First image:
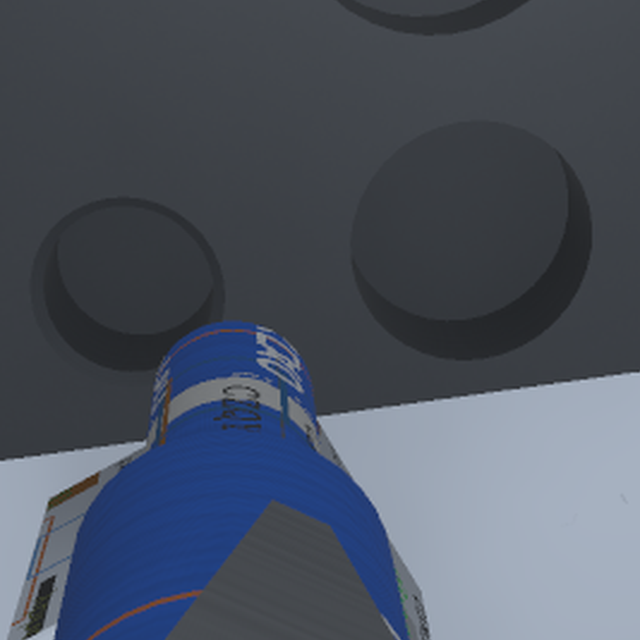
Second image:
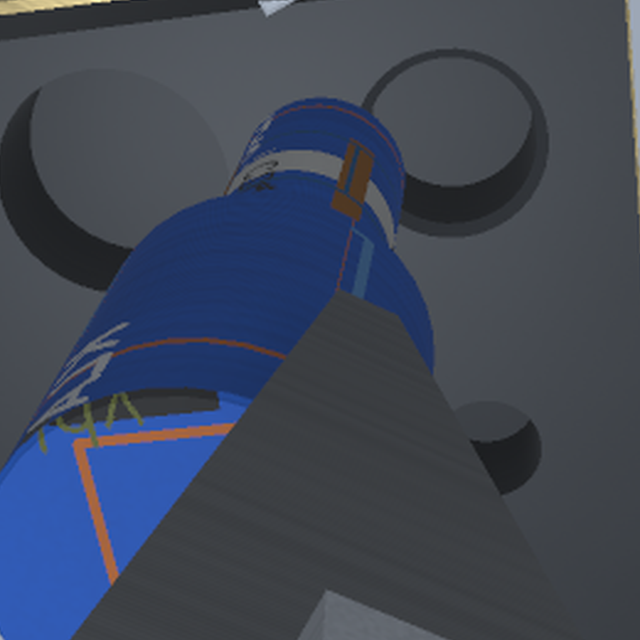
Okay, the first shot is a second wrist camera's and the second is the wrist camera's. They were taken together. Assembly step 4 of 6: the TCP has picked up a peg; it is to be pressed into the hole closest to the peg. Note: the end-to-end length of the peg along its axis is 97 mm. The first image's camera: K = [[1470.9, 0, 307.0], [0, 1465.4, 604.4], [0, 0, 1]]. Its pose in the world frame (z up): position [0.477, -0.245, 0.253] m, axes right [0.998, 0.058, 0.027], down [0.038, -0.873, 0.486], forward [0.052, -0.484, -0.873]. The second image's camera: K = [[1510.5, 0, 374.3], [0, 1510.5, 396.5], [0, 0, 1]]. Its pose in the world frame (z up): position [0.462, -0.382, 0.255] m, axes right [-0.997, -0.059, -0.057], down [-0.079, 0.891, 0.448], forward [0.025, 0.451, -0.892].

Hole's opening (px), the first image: (127,294)
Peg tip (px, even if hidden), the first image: (233,392)
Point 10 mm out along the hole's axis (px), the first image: (122,315)
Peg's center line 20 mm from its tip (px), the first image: (233,448)
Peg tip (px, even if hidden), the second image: (325,172)
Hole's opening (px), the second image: (450,146)
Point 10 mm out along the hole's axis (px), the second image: (449,166)
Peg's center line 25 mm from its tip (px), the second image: (303,240)
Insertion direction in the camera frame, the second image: [0.06, -0.45, 0.89]
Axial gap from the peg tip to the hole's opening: 29 mm
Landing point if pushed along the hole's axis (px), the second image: (341,112)
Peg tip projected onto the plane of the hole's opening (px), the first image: (236,325)
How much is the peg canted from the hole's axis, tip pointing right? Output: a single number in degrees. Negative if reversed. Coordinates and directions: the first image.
-1
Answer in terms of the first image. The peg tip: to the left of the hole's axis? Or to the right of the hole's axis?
Right
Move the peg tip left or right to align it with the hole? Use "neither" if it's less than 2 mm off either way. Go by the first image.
Left
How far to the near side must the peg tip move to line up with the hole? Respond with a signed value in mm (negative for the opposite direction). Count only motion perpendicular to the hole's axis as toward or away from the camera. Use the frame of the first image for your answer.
+2
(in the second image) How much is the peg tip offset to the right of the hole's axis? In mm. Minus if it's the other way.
-17
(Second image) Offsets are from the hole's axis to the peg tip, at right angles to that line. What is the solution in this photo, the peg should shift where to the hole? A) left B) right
B
